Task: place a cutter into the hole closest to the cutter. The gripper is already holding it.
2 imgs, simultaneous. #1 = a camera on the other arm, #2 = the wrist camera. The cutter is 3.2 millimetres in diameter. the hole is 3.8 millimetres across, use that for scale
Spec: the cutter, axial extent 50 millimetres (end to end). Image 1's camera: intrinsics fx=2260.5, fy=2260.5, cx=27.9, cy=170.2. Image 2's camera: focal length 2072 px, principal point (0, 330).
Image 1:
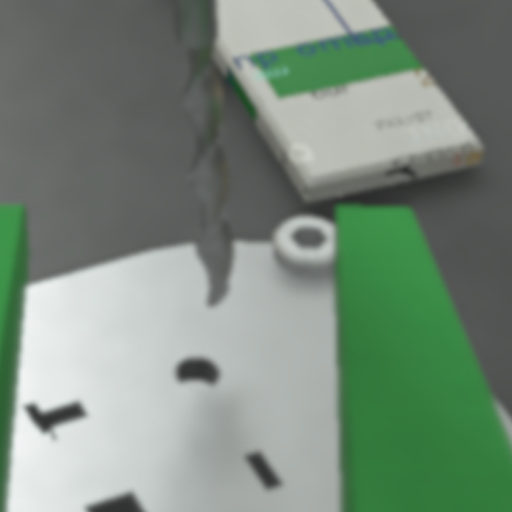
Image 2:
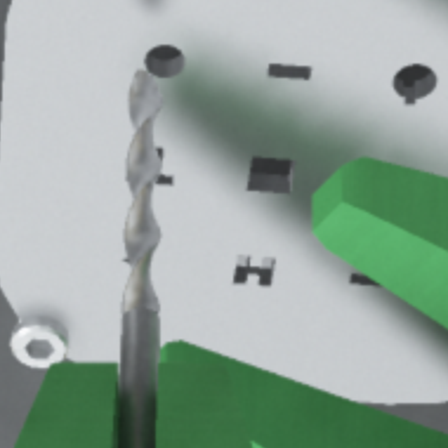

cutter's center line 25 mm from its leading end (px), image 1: (199, 61)
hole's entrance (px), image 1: (197, 373)

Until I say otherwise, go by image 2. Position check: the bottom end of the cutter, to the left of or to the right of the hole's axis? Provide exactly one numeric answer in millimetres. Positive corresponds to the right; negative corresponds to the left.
-2

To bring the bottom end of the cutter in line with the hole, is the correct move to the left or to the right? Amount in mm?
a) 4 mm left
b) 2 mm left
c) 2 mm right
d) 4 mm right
c
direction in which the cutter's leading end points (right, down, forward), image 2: [0.06, -0.78, 0.63]
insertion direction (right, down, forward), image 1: [0.00, 0.76, 0.64]

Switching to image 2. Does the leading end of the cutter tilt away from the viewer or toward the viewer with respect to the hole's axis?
toward

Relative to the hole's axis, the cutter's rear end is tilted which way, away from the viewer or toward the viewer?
away
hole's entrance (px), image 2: (164, 61)

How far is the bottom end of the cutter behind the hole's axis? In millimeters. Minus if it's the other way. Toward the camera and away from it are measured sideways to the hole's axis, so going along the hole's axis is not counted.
-2
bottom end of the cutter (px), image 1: (217, 294)
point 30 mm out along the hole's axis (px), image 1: (218, 81)
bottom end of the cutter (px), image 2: (146, 80)
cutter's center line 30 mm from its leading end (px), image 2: (140, 342)
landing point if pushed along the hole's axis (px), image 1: (213, 350)
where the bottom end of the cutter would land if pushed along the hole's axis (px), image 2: (147, 38)

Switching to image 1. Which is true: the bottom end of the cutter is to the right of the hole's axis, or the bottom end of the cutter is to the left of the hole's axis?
right

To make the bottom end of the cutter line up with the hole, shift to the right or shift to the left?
left
